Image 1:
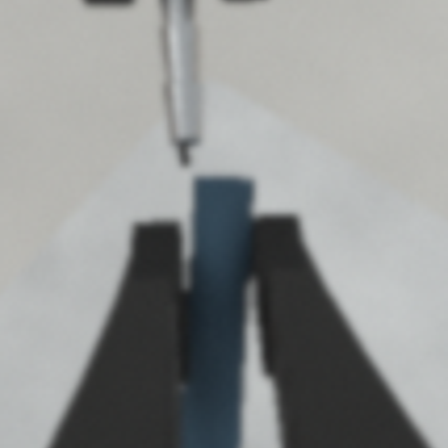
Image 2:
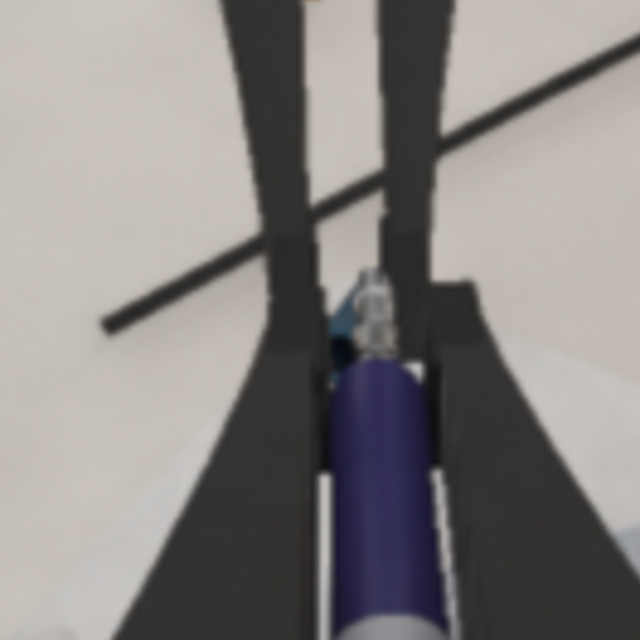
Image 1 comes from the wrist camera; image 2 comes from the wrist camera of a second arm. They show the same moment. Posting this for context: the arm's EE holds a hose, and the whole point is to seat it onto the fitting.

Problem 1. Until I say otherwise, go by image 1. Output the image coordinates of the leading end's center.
(224, 176)
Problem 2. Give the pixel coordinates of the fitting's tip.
(185, 142)
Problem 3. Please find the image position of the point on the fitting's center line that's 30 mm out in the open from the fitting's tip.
(202, 425)
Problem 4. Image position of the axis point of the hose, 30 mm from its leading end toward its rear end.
(211, 433)
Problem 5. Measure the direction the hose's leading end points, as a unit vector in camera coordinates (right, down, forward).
[0.06, -0.99, -0.09]
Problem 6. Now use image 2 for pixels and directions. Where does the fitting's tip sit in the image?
(372, 279)
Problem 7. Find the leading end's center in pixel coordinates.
(340, 354)
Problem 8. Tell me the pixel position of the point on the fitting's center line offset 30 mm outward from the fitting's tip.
(367, 181)
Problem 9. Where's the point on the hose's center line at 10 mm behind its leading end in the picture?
(350, 338)
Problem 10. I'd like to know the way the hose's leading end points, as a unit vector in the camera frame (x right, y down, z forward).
[-0.03, 0.20, -0.98]
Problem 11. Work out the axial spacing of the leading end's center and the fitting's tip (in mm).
1 mm
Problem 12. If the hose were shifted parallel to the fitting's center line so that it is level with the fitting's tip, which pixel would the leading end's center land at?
(340, 359)
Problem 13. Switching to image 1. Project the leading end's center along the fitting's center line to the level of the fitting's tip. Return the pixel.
(223, 166)
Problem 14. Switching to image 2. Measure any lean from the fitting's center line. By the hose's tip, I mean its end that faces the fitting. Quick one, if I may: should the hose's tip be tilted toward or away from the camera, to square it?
Away
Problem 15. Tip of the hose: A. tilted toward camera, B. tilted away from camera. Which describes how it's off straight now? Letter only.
A
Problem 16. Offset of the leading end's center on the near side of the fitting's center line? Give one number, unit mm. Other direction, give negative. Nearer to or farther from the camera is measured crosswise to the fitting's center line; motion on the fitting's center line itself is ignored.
-10
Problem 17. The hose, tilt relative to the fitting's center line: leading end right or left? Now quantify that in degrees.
left, 6.5°
